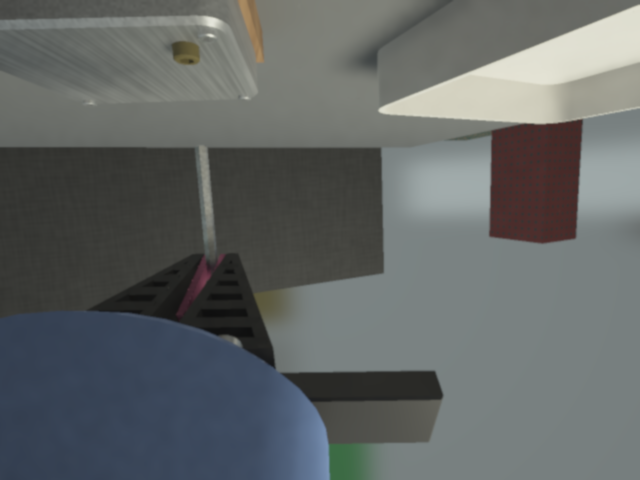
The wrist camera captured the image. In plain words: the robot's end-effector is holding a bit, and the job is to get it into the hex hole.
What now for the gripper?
Swing the bit's rear end 2° toward the viewer, pivoting on its tip. Twist it 3° clockwise, as seen from its rear end. Move the bit 1.5 mm to the left and 4.3 mm toward the viewer. Then slide it straight in.
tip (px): x=200, y=145
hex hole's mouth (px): x=186, y=61
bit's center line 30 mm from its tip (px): x=210, y=251
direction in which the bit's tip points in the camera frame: [-0.04, -0.98, -0.18]
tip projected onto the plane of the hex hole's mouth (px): x=193, y=67
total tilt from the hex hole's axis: 2°
